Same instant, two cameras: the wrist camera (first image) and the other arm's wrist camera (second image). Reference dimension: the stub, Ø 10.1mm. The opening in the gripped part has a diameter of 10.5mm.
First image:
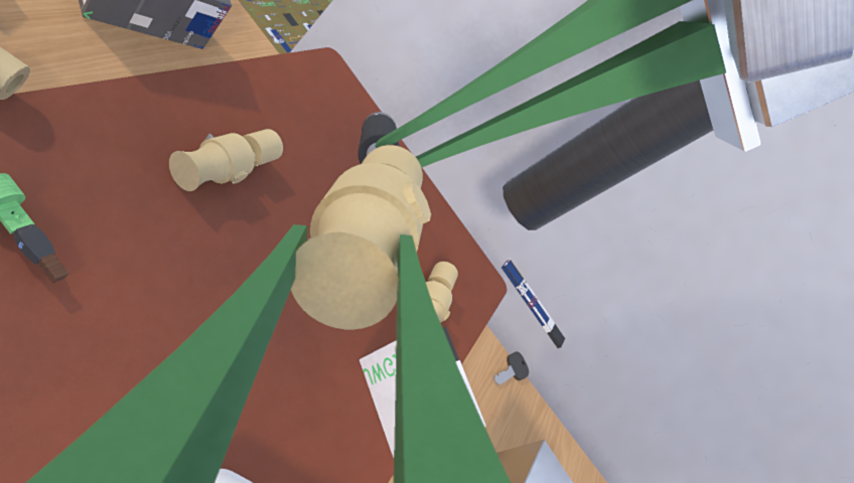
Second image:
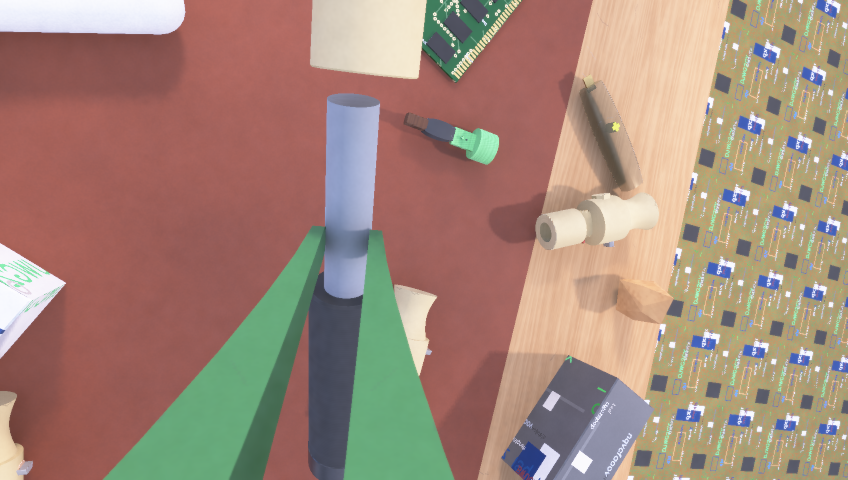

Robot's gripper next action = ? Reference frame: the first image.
Swing the gripped part's tail end 9 deg right and 4 deg up in the image, pivoting on its leading end. Move the gripped part 3.9 mm left and 4.4 mm down in the image. Then slide it straight on.
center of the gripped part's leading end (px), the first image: x=391, y=175
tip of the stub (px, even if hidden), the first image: x=379, y=183
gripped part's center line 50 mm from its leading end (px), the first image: x=359, y=246
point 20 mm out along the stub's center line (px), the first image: x=379, y=202
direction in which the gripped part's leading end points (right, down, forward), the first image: [0.07, -0.43, 0.90]
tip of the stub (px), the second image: x=353, y=100
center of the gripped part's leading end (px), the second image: x=364, y=72
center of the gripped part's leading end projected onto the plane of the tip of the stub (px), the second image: x=363, y=108
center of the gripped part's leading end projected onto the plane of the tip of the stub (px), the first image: x=391, y=170

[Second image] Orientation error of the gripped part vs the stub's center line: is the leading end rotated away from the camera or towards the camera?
towards

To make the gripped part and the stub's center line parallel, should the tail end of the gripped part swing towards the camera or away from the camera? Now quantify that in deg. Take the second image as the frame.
towards, 10 deg

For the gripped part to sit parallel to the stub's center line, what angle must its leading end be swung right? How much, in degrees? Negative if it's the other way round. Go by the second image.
1
